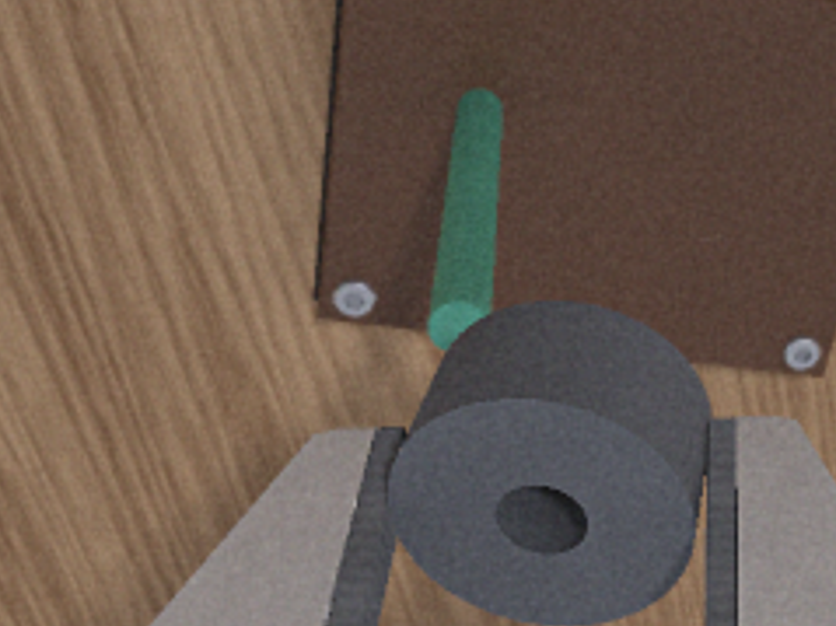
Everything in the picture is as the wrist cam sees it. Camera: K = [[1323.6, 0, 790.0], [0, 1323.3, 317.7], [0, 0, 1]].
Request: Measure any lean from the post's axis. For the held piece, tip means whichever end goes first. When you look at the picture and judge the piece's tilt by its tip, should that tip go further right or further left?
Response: The tip should go further left.
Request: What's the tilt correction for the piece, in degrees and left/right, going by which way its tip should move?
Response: 12° left
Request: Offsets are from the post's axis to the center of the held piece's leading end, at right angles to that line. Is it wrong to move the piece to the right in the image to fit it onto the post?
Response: Yes
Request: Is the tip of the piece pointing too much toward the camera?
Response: Yes
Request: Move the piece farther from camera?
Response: Yes
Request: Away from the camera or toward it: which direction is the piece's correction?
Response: Away from the camera.
